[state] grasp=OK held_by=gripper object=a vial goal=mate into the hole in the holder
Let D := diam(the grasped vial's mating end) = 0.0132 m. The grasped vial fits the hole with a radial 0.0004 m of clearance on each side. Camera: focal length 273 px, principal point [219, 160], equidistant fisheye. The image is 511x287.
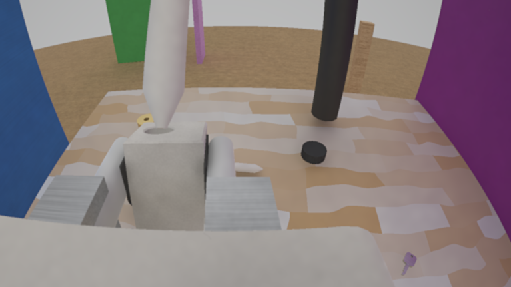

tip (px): [161, 128]
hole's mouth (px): [158, 129]
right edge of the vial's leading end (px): [166, 128]
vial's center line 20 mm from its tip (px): [164, 66]
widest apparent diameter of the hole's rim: 29 px
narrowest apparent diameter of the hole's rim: 8 px
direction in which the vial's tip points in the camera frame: [-0.03, 1.00, 0.05]
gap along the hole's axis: 11.7 mm
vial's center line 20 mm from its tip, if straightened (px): [158, 63]
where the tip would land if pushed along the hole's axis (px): [164, 163]
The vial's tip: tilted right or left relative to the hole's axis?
left
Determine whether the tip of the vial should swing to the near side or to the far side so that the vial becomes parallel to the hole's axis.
far side
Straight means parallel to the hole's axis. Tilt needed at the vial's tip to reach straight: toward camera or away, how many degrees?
Away, 18.2°
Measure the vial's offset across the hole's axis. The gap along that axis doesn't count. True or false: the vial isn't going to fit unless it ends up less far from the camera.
False
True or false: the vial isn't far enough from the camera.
True
